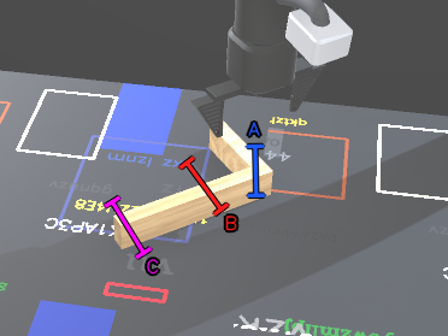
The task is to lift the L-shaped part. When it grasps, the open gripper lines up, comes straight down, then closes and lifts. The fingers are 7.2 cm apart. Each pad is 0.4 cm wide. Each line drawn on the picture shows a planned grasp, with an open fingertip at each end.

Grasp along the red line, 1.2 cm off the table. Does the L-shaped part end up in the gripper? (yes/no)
yes
